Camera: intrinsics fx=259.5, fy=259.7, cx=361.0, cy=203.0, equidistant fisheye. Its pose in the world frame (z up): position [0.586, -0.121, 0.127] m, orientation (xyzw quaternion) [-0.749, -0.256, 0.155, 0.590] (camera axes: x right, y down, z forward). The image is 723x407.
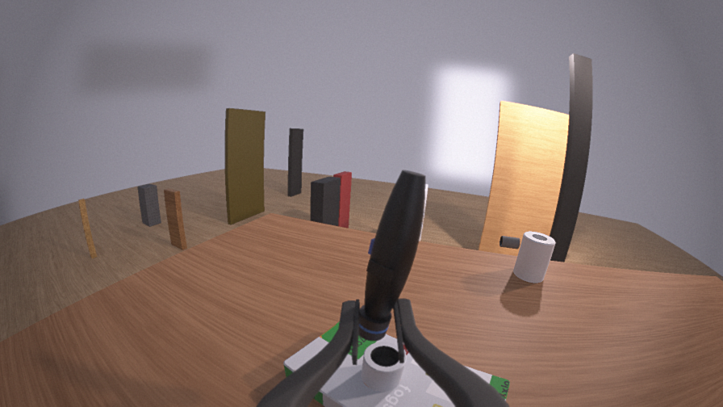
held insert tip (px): (370, 331)
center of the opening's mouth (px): (385, 355)
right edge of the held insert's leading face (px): (384, 334)
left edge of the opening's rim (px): (370, 353)
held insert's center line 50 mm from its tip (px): (400, 224)
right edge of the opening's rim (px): (399, 357)
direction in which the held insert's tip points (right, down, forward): [-0.20, 0.95, 0.25]
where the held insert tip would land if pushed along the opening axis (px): (366, 357)
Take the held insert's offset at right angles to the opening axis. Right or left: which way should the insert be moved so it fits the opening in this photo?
right
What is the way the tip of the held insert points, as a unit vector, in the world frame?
[-0.11, -0.07, -0.99]
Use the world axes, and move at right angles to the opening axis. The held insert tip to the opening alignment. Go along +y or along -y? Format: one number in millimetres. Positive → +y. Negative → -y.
6
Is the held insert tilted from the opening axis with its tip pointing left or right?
left
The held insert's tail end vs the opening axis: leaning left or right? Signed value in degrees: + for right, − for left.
7
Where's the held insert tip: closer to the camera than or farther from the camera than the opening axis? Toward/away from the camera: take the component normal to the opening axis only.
closer
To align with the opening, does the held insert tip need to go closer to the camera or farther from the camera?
farther
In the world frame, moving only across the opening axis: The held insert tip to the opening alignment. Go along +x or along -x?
+x
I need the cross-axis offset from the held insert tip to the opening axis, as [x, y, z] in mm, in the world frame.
[6.4, 6.2, 0.0]
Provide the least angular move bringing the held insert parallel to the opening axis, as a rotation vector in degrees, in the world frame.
[4, -6, 0]
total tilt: 7°
